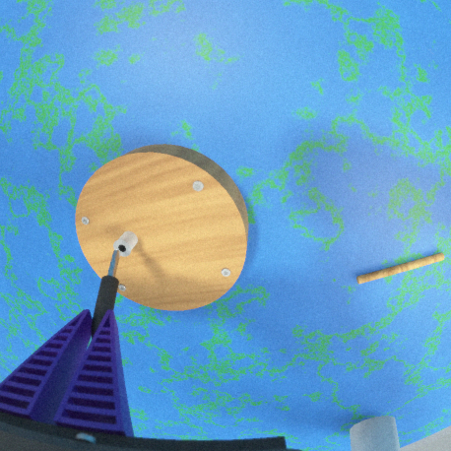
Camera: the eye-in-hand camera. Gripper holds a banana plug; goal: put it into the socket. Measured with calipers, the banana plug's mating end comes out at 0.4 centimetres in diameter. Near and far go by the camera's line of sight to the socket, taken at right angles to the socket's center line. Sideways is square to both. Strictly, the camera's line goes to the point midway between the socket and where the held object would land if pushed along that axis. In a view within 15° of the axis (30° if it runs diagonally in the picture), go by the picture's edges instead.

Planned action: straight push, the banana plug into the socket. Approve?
Not yet. Swing the banana plug's rear end 19 degrees left and 6 degrees towards the camera, pivoting on its tip. Move the banana plug 1.0 mm right. Then slide it straight in.
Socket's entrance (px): [122, 248]
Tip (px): [117, 251]
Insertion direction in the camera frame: [0.18, -0.64, 0.75]
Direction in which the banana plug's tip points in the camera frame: [0.00, -0.85, 0.53]
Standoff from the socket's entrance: 4.5 mm
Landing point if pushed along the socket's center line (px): [120, 247]
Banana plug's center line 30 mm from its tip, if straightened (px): [88, 288]
